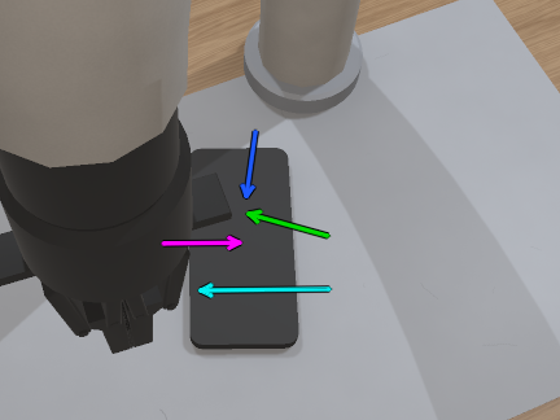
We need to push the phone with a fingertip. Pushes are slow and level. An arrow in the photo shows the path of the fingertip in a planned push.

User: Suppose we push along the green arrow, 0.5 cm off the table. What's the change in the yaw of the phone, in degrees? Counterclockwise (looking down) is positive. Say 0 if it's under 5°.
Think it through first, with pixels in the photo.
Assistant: The push goes from [327, 235] to [248, 213].
In the photo, it goes mostly left.
The center of mass is at [241, 243].
The push's line passes above the center of mass.
Pushing left, above the center of mass, turns it counterclockwise.
Answer: 27
